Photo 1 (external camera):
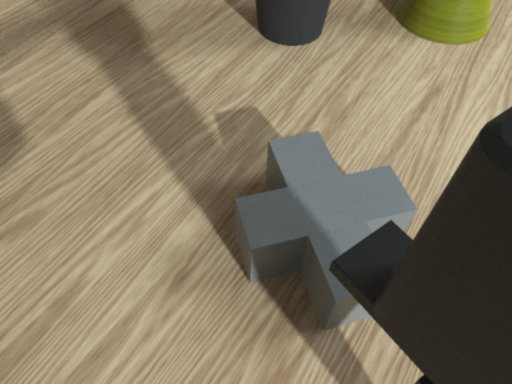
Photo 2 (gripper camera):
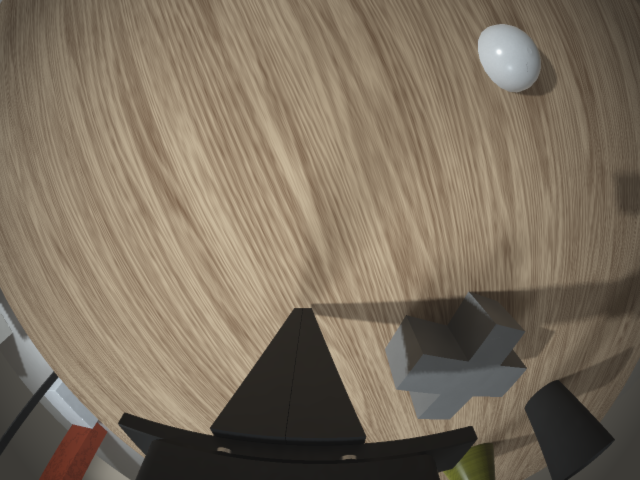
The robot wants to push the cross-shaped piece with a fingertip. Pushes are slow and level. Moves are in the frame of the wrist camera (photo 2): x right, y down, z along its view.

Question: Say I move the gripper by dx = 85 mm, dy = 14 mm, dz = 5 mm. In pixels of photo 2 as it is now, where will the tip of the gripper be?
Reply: [445, 327]

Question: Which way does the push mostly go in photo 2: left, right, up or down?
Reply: right

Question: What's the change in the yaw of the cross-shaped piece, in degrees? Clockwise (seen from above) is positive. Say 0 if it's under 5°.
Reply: 15
